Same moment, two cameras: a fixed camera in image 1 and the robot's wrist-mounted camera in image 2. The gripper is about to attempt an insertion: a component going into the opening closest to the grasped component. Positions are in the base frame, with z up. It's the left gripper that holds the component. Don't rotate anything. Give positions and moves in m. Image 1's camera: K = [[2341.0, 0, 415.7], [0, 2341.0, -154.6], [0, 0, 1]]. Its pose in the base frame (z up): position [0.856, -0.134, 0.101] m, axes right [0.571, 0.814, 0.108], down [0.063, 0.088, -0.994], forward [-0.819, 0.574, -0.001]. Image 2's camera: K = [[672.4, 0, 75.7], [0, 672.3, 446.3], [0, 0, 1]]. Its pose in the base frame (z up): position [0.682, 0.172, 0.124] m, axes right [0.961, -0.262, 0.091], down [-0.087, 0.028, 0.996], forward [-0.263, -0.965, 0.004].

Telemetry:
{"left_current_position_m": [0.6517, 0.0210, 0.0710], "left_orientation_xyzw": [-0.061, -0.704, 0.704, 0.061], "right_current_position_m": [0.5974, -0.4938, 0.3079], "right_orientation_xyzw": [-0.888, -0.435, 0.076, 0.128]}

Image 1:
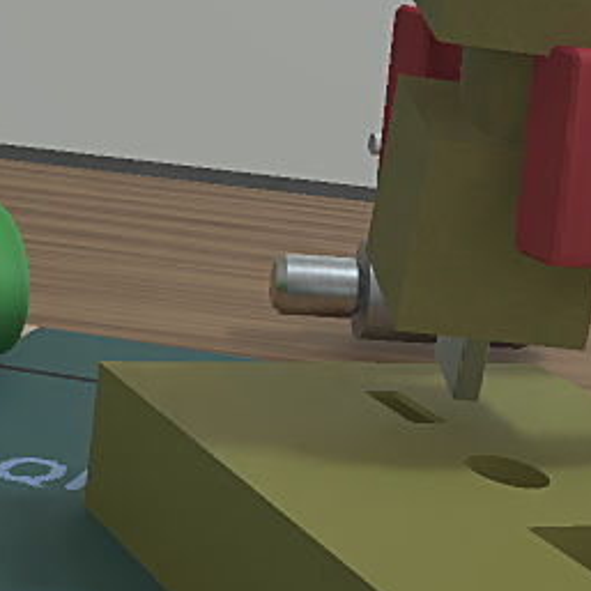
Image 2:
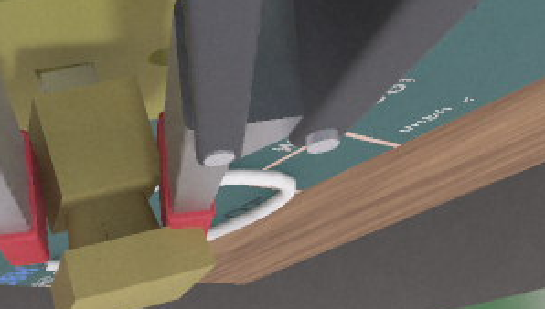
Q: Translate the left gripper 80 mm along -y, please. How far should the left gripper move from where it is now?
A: [0.0000, -0.0800, 0.0000]
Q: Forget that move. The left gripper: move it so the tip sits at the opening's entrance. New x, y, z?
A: [0.6500, 0.0156, 0.0676]
